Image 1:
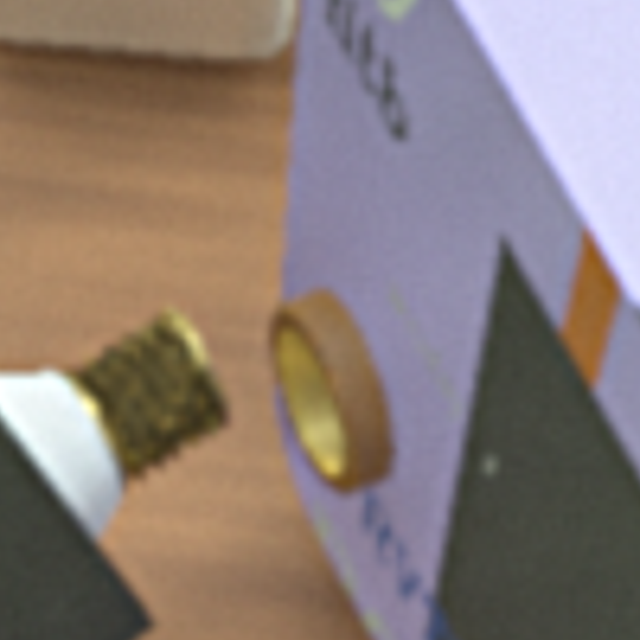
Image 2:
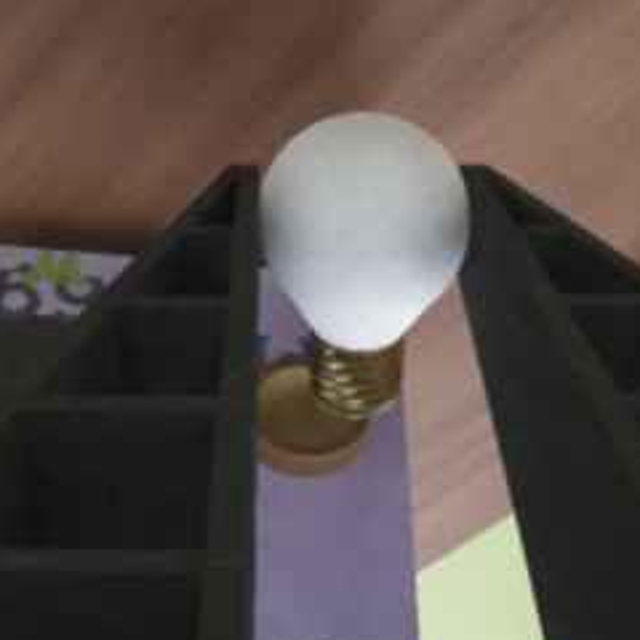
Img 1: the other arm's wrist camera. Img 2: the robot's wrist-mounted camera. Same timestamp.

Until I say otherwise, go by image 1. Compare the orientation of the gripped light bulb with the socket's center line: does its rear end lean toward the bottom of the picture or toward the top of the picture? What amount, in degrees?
9° down
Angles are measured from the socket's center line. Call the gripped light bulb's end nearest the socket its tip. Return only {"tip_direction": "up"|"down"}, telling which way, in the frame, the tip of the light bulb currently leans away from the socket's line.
{"tip_direction": "up"}
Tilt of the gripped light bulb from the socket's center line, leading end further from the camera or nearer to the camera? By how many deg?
2° nearer
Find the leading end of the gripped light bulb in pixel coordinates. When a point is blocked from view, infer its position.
[199, 367]
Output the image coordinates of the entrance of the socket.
[310, 402]
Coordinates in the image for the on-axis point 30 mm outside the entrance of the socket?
[13, 525]
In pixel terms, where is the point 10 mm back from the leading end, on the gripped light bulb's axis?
[106, 425]
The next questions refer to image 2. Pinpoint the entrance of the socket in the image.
[305, 405]
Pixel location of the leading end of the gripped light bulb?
[354, 388]
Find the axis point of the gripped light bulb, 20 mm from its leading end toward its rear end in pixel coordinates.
[361, 265]
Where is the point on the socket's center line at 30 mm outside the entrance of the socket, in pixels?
[338, 245]
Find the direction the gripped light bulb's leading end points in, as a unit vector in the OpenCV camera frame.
[0.00, 0.81, 0.59]
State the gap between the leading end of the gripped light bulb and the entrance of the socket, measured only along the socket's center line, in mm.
8.9
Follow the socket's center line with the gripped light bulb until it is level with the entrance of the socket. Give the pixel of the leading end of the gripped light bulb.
[344, 431]
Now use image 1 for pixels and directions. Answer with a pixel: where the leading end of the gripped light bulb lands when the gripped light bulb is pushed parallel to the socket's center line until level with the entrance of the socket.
[288, 331]
